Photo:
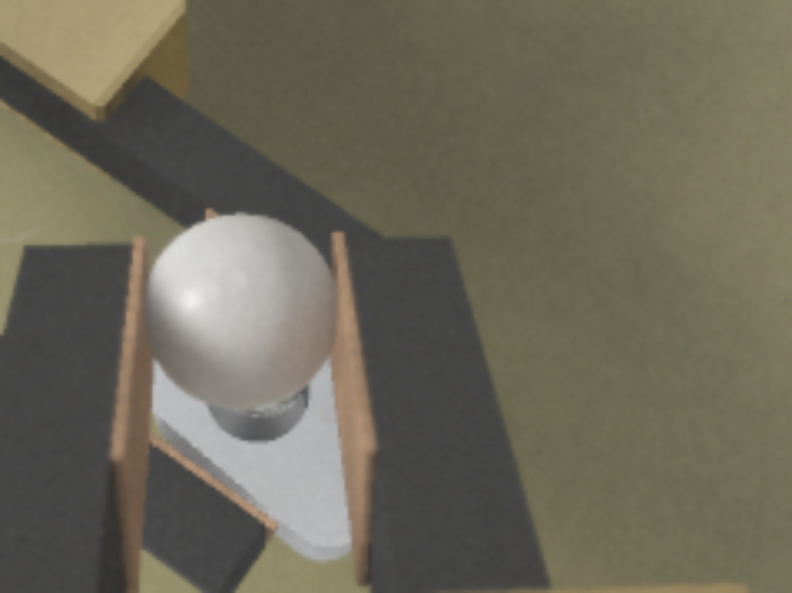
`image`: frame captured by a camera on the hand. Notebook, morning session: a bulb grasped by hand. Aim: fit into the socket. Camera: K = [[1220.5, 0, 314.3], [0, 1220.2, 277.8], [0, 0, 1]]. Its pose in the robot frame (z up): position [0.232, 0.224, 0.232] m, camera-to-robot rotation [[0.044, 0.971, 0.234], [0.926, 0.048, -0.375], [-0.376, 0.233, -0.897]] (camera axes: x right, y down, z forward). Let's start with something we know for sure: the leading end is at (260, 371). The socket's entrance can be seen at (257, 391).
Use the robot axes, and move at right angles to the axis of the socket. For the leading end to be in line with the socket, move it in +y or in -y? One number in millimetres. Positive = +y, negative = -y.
-0.3
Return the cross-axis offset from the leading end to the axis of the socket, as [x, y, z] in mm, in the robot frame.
[-0.1, -0.3, 0.0]
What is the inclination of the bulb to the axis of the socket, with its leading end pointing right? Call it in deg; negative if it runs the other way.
4.9
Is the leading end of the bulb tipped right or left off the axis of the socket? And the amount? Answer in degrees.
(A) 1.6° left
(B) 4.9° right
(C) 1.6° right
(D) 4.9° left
B
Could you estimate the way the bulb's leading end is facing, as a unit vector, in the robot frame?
[0.53, -0.31, -0.79]
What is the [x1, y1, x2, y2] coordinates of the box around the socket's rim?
[205, 340, 309, 442]
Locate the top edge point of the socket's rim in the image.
(258, 340)
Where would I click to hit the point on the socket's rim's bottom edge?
(256, 442)
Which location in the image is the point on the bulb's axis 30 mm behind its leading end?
(236, 296)
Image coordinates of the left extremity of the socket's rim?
(205, 390)
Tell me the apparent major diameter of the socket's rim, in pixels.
104 px
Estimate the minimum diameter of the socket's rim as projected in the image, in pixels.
101 px
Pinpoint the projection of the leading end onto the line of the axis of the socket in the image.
(258, 370)
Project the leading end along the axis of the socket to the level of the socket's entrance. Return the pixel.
(259, 392)
